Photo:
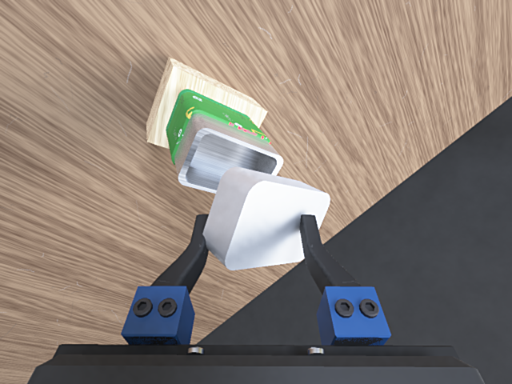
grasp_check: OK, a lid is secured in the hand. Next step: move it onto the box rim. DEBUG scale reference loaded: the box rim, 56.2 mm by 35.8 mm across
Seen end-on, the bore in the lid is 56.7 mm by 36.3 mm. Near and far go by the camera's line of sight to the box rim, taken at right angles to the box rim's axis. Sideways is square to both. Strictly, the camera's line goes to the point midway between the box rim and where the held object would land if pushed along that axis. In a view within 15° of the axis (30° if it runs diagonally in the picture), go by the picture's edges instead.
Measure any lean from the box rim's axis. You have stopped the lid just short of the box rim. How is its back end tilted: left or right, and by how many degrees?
Right, 21°
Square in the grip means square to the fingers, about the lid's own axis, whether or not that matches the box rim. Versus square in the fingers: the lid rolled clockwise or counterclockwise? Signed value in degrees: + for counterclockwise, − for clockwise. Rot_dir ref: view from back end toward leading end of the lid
-25
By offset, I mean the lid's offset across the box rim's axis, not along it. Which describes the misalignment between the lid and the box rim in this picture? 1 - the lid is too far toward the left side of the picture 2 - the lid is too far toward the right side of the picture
2
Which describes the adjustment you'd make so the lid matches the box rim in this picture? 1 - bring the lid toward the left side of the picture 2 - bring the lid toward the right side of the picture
1
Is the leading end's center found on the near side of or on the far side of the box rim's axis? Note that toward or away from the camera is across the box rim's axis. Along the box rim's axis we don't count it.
far side
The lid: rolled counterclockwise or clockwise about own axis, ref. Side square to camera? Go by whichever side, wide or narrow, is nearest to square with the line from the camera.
counterclockwise
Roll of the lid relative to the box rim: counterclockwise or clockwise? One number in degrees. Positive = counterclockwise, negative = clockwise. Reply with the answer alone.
0
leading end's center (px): x=258, y=211
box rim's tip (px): x=233, y=170
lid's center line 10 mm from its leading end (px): x=272, y=220
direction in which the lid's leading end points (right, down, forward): [-0.64, -0.38, 0.67]
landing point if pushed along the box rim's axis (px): x=240, y=179
